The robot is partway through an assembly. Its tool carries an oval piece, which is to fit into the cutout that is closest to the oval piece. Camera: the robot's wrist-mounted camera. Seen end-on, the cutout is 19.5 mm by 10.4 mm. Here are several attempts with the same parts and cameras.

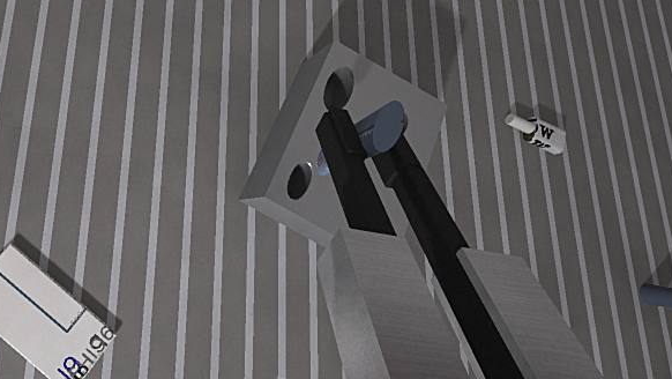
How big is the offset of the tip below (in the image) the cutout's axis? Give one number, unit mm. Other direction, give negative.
-8
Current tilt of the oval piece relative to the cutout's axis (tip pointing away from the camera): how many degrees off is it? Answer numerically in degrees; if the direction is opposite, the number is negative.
10
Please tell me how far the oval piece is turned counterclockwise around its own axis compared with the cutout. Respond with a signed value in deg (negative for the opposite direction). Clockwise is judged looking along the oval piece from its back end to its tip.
1
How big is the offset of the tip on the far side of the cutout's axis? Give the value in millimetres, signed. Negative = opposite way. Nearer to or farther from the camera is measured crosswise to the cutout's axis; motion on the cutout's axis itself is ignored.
2
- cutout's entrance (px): [300, 180]

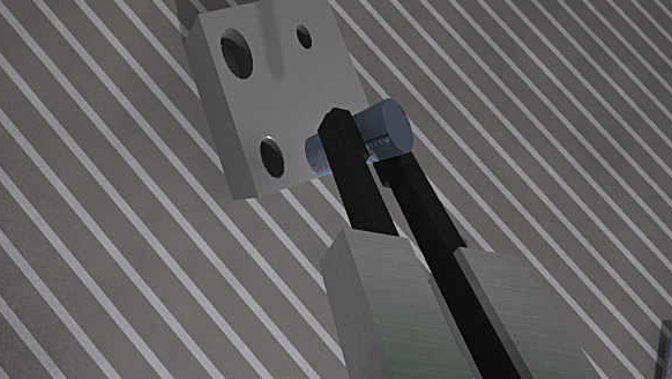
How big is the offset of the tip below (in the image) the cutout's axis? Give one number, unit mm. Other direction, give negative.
5
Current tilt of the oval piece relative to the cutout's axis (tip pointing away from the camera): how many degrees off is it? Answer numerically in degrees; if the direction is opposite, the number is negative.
2
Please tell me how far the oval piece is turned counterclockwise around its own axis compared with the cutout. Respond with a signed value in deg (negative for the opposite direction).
-3
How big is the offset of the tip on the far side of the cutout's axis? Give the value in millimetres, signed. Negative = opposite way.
9
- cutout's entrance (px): [272, 157]

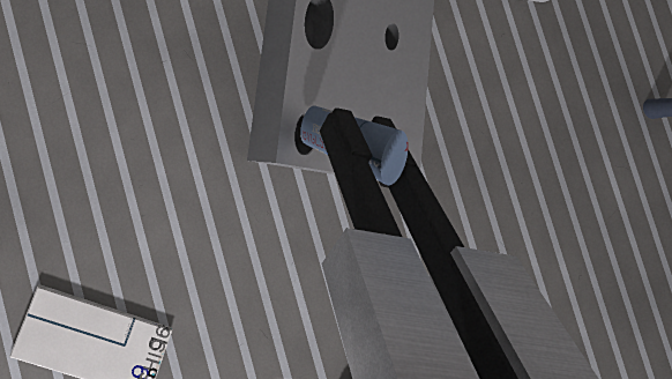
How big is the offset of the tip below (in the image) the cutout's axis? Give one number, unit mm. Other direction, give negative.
-3
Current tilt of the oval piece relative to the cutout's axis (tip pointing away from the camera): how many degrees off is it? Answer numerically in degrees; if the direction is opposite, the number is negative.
2
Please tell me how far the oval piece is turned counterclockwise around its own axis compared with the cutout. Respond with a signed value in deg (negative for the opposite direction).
-1
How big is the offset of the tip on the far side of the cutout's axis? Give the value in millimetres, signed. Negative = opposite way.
-3
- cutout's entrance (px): [306, 133]

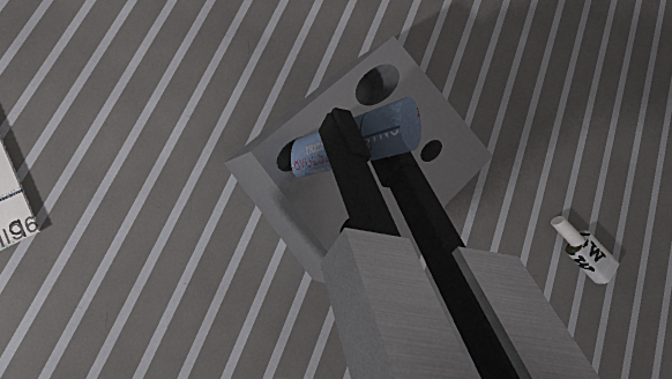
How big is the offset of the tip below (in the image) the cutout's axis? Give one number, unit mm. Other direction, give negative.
2
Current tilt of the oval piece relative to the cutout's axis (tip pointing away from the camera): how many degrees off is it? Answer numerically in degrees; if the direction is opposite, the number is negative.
-9
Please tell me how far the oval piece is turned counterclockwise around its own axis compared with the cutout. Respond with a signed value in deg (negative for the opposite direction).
43
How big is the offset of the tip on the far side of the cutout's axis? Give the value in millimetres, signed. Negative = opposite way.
0
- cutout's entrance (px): [295, 153]

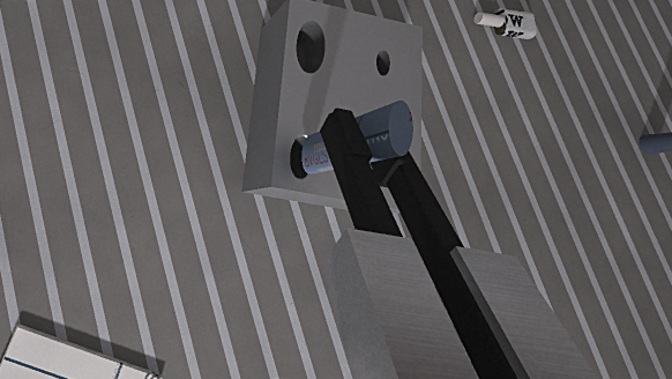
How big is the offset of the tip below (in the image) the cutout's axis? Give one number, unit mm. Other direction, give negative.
0
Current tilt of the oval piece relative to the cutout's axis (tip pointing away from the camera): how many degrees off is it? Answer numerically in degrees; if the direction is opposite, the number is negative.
0
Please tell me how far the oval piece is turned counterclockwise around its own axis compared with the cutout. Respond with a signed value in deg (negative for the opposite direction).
0
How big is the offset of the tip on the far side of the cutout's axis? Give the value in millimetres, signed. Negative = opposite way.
0
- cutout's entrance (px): [301, 156]

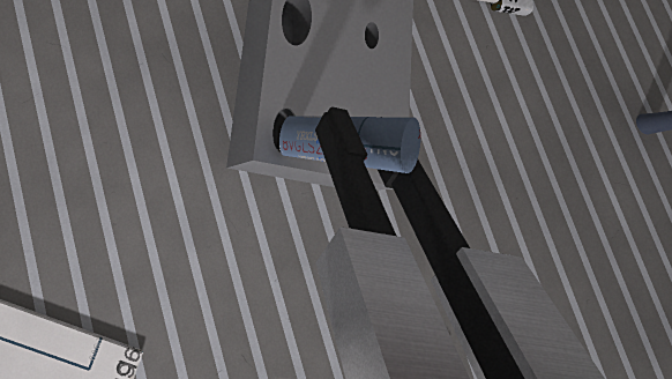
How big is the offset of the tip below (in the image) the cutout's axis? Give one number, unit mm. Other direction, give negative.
3
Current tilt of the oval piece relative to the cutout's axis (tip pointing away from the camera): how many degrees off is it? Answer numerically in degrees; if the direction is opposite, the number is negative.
-10
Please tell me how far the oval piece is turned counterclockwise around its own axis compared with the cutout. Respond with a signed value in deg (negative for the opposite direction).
0
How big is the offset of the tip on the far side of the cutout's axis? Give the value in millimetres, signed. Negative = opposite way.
-2
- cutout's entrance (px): [285, 130]
